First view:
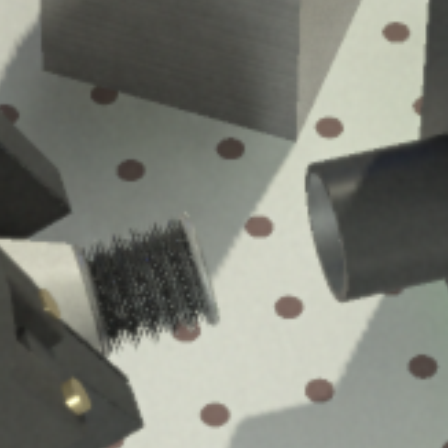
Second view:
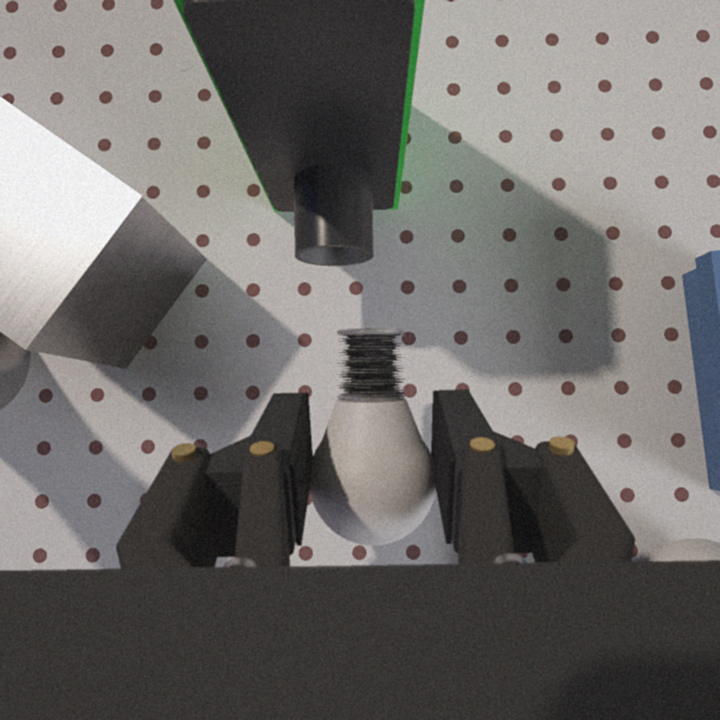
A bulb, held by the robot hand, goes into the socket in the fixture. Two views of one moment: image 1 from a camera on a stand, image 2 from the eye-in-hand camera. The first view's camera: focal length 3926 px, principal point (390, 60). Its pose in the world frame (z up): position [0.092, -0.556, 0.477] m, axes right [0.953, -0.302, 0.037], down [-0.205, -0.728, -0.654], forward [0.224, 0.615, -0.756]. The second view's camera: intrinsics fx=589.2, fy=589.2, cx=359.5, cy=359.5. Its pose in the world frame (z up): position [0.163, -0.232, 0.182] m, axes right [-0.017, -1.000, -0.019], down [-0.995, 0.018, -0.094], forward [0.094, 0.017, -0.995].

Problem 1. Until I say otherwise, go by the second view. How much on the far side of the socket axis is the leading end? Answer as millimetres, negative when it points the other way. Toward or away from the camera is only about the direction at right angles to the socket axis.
-10.8
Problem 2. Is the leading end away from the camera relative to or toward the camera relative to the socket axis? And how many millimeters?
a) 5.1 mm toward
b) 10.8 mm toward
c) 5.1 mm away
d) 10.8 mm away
b
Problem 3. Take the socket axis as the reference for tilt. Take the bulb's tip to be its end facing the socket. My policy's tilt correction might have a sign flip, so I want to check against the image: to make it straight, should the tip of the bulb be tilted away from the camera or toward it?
The tip should be tilted away from the camera.
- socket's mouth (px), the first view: (326, 233)
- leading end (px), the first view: (203, 268)
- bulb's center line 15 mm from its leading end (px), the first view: (100, 298)
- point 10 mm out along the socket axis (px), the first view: (259, 248)
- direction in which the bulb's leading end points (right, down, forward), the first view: [0.95, -0.28, 0.13]
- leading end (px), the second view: (370, 329)
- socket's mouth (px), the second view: (334, 256)
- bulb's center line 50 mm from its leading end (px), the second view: (373, 535)
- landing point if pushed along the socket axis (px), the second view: (369, 243)
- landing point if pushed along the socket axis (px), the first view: (346, 236)
